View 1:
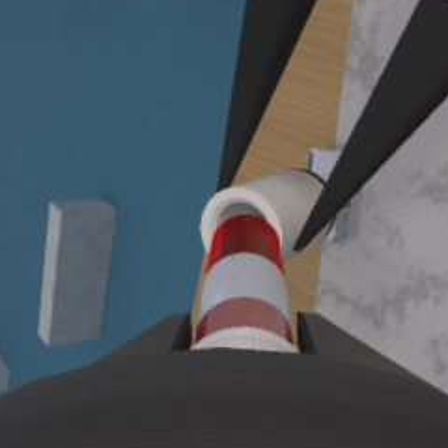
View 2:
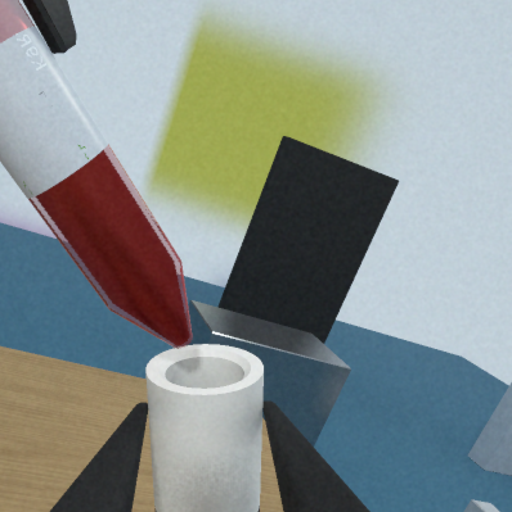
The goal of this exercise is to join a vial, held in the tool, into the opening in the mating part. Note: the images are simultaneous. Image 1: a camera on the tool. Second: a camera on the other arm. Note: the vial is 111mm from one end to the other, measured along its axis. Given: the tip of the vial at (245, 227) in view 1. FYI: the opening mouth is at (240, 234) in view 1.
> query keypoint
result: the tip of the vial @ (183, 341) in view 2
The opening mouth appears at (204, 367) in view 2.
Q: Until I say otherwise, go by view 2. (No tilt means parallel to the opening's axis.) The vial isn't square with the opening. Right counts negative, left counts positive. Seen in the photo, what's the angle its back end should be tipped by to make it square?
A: -28°
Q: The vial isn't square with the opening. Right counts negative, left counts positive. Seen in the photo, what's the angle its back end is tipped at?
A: 28°
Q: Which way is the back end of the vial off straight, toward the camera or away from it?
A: Toward the camera, by 8°.
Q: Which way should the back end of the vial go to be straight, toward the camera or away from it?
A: Away from the camera, by 8°.
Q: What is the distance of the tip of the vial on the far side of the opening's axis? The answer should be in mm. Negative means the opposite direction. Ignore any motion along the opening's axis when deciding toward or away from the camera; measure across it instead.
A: -10.3
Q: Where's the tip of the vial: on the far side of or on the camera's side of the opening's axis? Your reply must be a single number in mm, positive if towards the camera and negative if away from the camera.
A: 10.3
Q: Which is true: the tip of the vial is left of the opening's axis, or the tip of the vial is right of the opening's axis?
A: left
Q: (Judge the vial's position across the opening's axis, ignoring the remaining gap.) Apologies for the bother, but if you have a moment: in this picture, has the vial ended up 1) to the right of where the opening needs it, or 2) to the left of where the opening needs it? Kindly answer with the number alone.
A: 2
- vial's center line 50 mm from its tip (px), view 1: (245, 284)
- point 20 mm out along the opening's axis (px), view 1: (212, 246)
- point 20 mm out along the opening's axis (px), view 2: (203, 305)
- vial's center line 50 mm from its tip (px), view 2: (79, 188)
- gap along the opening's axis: 12.9 mm
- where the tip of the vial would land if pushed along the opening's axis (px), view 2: (185, 382)
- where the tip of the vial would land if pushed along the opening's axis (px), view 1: (262, 220)
